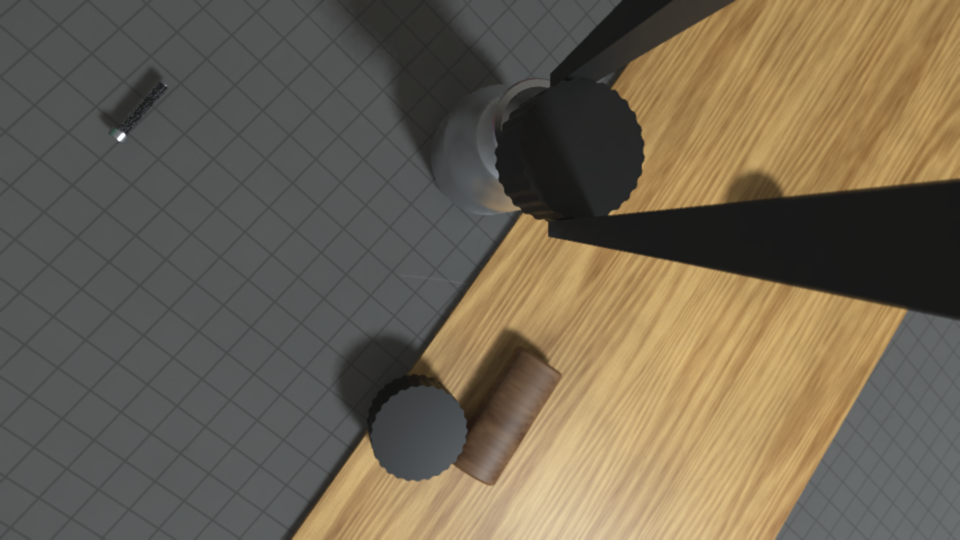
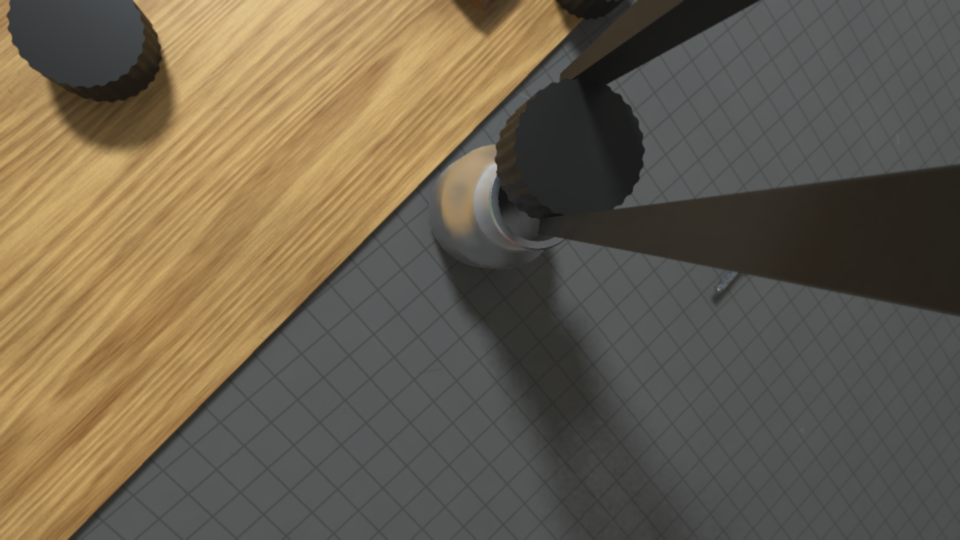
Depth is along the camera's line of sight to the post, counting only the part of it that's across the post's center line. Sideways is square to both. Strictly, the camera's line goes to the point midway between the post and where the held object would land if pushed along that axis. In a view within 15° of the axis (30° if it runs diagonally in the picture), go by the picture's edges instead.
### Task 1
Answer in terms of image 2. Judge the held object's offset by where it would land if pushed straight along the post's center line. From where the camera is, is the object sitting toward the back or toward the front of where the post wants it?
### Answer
back

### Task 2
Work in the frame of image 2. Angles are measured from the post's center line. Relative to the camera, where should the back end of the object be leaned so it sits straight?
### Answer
Away from the camera

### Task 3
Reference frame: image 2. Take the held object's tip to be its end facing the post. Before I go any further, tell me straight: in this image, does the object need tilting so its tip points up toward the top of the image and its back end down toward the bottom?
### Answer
Yes

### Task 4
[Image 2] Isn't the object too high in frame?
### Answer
Yes

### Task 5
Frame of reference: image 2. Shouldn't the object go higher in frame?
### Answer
No

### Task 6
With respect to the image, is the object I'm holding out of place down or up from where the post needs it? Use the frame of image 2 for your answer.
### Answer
up
